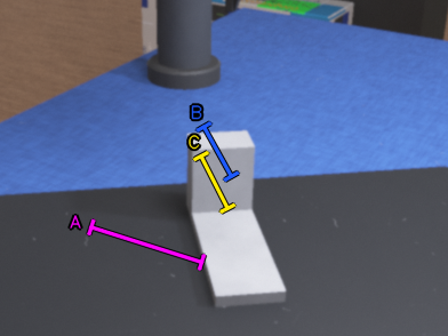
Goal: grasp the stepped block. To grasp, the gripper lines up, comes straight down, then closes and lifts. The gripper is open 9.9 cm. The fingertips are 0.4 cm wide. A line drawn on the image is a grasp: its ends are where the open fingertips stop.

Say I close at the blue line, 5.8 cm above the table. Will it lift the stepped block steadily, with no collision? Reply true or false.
true
